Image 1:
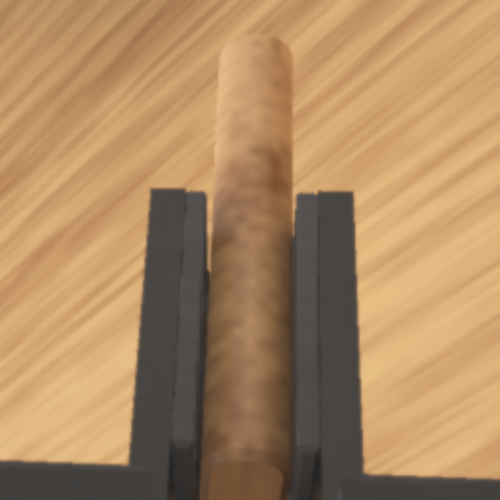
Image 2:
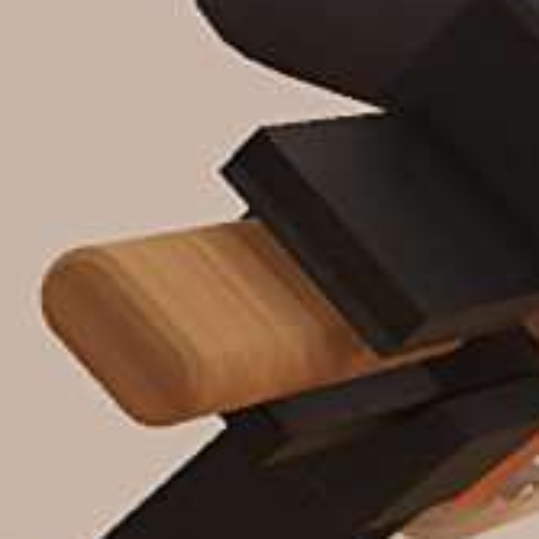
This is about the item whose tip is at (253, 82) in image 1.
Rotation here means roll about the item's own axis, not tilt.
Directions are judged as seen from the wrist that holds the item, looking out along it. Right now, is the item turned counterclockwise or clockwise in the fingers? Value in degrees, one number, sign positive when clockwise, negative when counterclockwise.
3
